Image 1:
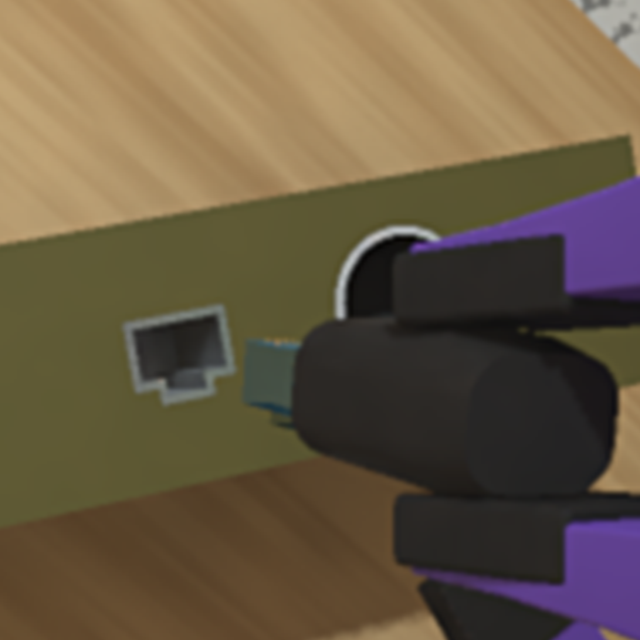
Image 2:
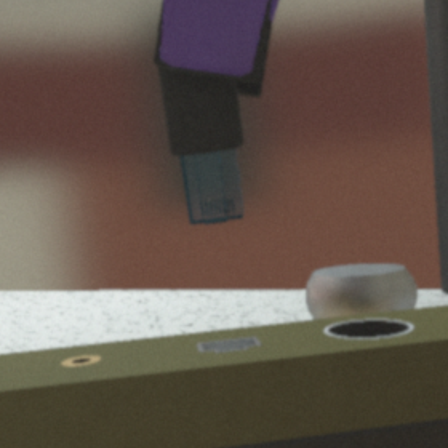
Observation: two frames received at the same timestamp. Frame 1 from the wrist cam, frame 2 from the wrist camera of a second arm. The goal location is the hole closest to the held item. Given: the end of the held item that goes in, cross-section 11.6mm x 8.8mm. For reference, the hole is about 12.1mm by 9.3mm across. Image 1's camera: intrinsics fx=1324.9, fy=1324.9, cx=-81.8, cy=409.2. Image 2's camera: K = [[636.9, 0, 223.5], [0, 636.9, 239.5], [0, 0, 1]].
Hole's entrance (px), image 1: (179, 348)
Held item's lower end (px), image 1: (293, 372)
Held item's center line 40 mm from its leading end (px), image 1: (528, 421)
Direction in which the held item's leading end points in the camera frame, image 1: [-0.18, -0.12, 0.98]
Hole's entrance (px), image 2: (228, 344)
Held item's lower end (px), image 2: (217, 219)
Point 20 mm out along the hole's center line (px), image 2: (220, 257)
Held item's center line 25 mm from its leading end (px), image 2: (201, 103)
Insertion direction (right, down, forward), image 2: [0.09, 0.99, 0.07]
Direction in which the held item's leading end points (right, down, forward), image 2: [0.14, 0.97, 0.19]
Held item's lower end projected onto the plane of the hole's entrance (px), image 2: (229, 348)
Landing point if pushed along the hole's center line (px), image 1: (182, 378)
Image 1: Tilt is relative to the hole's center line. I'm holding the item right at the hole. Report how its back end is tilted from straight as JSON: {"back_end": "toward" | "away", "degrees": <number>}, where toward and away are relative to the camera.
{"back_end": "toward", "degrees": 2.9}
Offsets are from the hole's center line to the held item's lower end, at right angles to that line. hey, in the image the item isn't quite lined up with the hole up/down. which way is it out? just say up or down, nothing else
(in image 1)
down
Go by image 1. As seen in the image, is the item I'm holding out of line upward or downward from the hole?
downward
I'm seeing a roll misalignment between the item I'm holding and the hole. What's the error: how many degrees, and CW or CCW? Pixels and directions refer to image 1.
11.1° CW
